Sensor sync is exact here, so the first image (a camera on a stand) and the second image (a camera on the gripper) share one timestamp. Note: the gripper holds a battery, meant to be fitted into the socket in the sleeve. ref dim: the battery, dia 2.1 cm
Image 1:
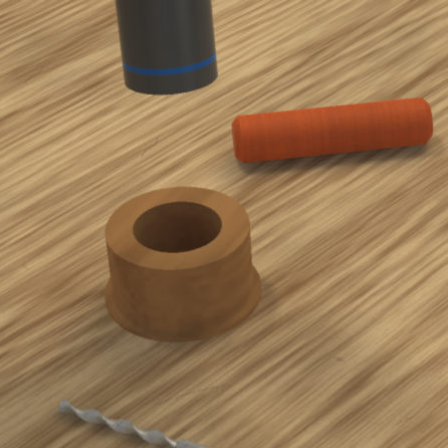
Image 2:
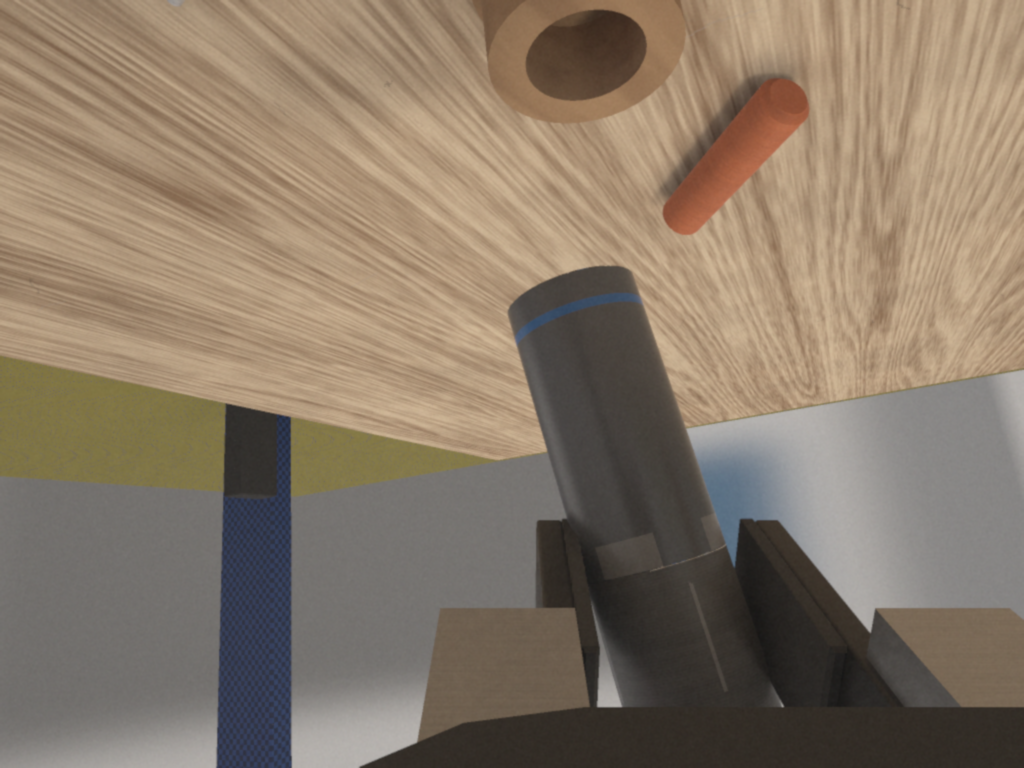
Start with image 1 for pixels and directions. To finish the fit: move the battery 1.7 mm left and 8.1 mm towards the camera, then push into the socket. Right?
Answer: Not yet. That move goes the wrong way. Swing the battery's back end 10.4° towards the camera, pivoting on its tip. Move the battery 1.7 mm left and 8.1 mm away from the camera. Then push it straight in.
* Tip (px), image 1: (171, 79)
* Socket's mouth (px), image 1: (177, 226)
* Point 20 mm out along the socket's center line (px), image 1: (171, 157)
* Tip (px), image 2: (569, 294)
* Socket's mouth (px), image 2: (585, 59)
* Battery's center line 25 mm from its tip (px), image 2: (616, 443)
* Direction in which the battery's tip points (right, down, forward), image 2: [-0.27, -0.94, 0.23]
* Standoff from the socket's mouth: 45.5 mm
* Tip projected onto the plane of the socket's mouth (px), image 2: (540, 60)
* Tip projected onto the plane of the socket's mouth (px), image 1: (185, 245)
